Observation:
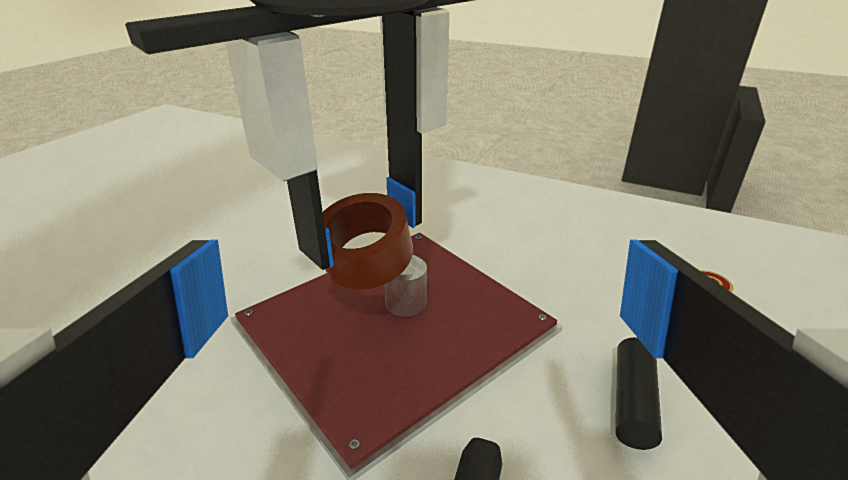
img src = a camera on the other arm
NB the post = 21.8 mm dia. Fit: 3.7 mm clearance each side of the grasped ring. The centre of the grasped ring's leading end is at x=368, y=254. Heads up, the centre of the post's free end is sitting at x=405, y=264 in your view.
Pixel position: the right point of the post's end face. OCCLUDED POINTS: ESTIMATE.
x=422, y=263
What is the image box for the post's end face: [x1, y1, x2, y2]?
[387, 254, 422, 274]
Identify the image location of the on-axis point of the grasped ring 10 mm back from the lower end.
x=363, y=239
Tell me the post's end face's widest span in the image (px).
36
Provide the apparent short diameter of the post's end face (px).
21
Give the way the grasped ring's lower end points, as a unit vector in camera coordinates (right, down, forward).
[0.14, 0.70, 0.70]
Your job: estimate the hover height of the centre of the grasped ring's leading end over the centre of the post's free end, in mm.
14.0
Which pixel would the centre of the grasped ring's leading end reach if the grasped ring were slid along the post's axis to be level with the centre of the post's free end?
x=370, y=278
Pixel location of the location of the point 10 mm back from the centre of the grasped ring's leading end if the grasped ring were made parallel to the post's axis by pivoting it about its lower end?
x=367, y=236
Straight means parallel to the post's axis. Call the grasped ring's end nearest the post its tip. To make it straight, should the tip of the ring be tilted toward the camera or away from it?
The tip should be tilted 12° toward the camera.
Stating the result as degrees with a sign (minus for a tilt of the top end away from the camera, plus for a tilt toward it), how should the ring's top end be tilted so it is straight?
-12°
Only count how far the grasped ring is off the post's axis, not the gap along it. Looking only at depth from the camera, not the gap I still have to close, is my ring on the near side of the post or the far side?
It's on the near side.
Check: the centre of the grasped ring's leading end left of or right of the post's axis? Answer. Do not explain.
Left
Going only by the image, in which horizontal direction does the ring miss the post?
Leftward
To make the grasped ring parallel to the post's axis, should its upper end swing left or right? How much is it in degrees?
9° right
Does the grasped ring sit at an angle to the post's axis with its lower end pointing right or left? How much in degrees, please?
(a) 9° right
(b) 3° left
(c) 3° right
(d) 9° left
a
